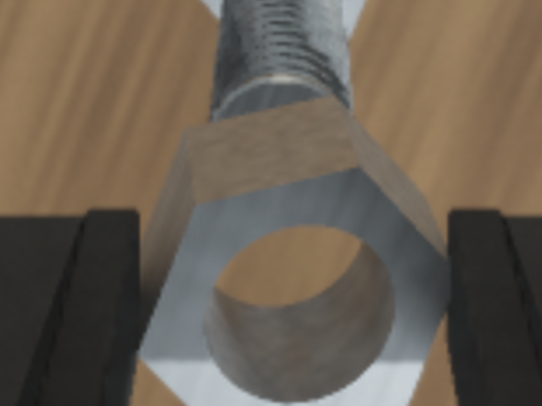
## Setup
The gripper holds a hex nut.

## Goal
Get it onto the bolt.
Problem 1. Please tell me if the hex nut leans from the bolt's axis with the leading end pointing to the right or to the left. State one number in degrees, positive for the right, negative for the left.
-9
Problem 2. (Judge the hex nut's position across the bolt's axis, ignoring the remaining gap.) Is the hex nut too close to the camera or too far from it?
Too far
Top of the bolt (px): [281, 147]
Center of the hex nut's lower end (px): [279, 226]
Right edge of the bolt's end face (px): [354, 148]
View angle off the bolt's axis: 30°
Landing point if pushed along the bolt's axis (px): [280, 189]
